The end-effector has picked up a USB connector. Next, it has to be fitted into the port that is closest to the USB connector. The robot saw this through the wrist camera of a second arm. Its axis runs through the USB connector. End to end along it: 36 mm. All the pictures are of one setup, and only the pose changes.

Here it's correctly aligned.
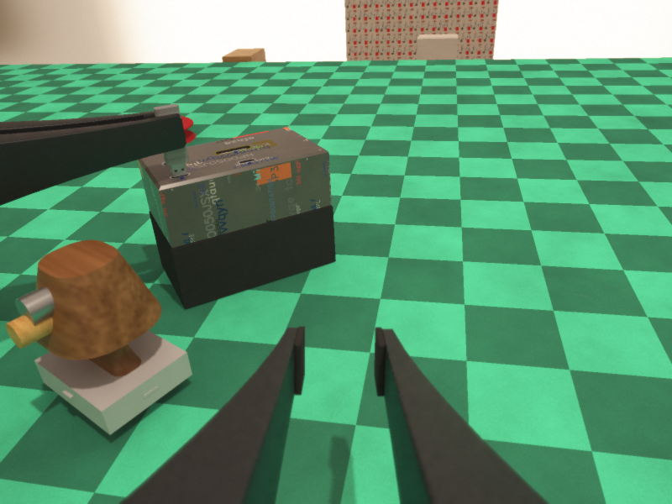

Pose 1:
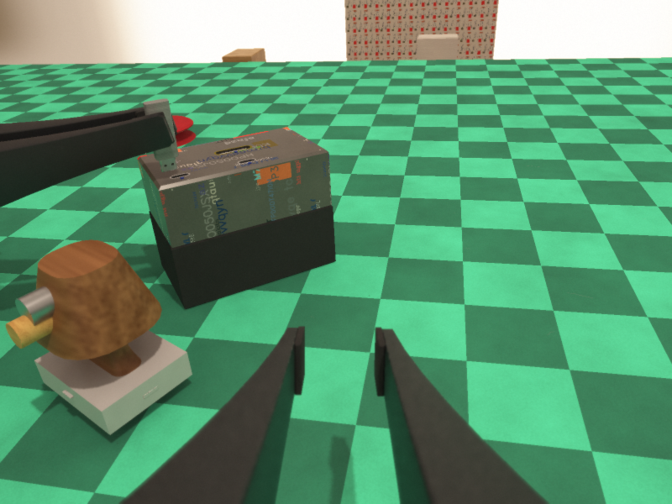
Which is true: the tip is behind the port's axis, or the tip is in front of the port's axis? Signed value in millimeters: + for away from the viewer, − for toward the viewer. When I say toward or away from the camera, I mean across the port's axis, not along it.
2.6
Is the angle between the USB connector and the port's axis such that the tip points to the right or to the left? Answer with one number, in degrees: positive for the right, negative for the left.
0
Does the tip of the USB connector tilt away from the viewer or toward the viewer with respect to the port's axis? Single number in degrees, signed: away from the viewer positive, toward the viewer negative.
3

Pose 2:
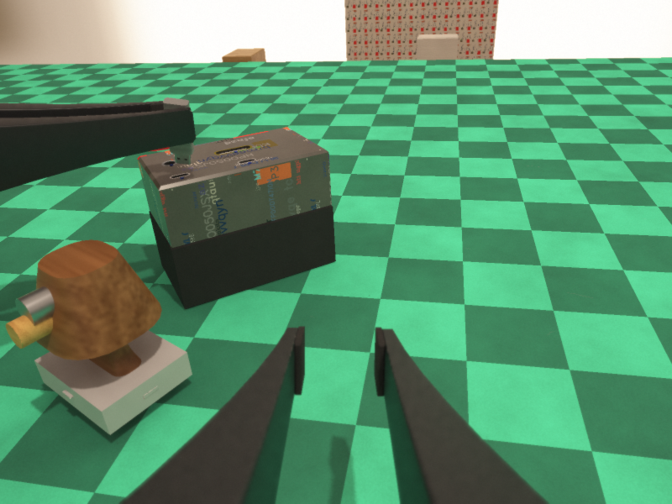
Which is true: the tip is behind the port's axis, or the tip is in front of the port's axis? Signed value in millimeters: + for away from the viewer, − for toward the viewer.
3.5
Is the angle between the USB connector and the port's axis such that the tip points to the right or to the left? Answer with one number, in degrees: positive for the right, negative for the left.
-3
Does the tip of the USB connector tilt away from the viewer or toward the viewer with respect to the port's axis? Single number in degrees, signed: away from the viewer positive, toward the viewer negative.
18
